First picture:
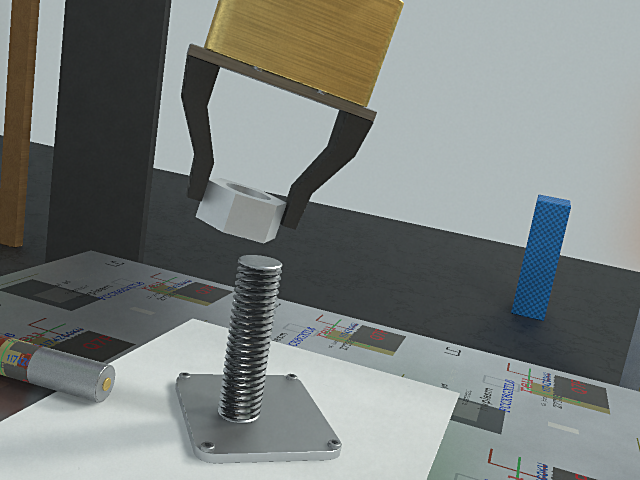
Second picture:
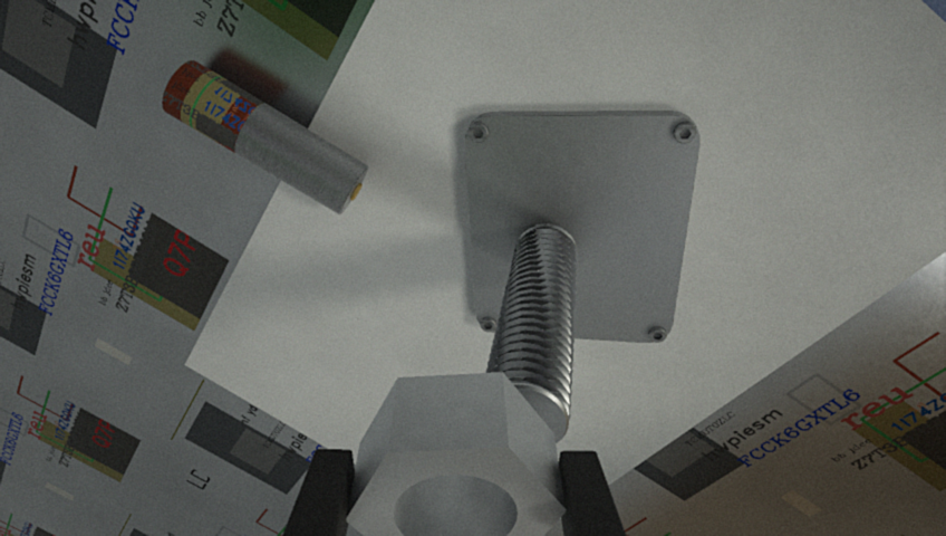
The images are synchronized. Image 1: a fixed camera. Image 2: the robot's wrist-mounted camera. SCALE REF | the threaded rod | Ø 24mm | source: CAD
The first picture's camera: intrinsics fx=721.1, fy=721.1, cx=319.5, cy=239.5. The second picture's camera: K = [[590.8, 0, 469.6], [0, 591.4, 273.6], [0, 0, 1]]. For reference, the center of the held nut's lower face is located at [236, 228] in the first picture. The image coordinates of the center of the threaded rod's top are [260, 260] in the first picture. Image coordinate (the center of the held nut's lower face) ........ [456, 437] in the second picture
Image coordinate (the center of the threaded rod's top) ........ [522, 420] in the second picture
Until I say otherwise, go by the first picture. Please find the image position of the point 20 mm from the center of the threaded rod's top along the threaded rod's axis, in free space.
[266, 223]
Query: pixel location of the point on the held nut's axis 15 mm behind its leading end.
[245, 201]
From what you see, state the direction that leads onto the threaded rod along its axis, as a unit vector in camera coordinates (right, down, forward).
[-0.16, 0.96, 0.22]
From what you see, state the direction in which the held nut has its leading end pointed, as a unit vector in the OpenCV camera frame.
[-0.33, 0.93, 0.17]
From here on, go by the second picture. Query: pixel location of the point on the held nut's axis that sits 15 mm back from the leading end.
[455, 492]
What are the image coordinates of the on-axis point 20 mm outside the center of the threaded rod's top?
[513, 486]
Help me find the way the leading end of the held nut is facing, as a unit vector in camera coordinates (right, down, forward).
[-0.01, -0.54, 0.84]
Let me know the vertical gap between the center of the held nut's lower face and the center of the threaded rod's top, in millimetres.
14.7
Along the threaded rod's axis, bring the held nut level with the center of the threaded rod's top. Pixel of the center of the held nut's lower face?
[467, 392]
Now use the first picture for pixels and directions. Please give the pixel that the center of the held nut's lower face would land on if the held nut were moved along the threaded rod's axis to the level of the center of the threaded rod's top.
[232, 254]
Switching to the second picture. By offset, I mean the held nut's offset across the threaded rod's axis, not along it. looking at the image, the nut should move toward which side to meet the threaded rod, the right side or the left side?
the right side
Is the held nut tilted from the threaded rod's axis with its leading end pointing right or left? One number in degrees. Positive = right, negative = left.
-11
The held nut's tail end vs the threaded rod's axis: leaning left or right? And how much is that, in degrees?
11° right
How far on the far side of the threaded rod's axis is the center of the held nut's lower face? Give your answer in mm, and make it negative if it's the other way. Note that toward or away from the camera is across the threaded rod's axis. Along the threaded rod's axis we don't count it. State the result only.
-5.5
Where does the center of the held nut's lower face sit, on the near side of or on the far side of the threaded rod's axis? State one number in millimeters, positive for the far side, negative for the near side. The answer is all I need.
-5.5
